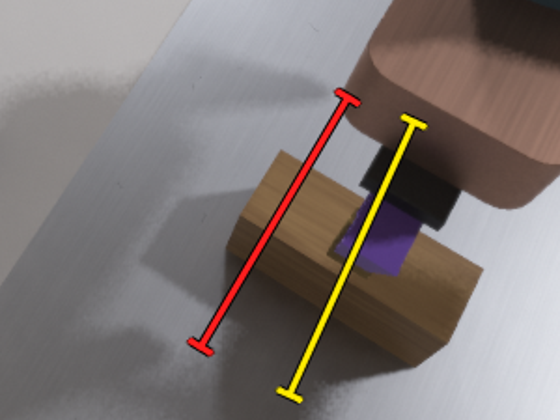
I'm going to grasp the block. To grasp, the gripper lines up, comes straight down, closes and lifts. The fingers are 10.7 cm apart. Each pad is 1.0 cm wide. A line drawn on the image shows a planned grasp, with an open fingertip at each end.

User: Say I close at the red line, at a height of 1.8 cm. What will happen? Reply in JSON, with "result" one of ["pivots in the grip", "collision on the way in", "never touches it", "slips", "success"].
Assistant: {"result": "success"}
